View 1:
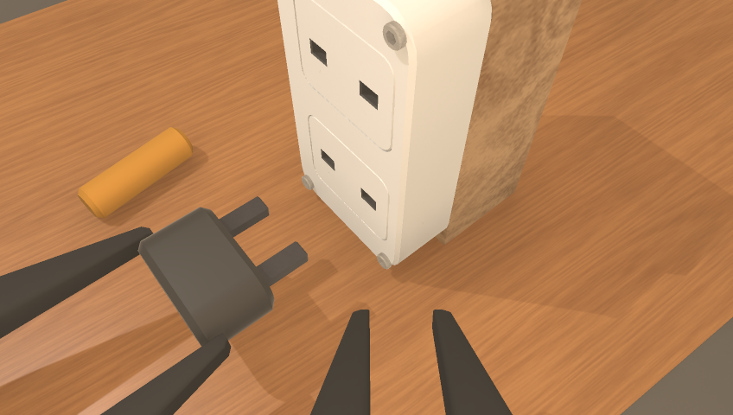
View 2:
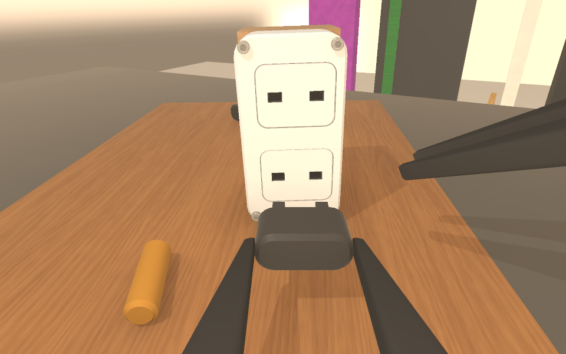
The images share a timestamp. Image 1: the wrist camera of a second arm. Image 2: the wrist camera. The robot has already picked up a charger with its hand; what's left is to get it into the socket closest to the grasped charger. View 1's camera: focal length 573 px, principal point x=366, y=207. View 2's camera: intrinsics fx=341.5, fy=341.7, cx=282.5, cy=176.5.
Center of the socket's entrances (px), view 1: x=347, y=179
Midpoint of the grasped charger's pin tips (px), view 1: x=283, y=227
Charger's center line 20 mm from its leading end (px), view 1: x=229, y=260
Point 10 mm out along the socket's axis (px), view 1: x=323, y=194
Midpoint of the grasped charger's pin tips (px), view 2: x=300, y=204
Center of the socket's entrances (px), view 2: x=296, y=176
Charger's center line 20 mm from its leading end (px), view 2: x=301, y=226
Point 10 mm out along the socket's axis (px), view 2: x=297, y=184
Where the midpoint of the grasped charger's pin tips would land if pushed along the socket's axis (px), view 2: x=297, y=180
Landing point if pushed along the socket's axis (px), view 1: x=348, y=184
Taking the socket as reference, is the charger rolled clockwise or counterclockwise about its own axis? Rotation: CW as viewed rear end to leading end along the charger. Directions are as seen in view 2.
Clockwise
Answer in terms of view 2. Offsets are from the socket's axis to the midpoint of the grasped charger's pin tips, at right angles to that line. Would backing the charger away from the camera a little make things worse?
Yes
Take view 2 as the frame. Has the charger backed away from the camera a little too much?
Yes
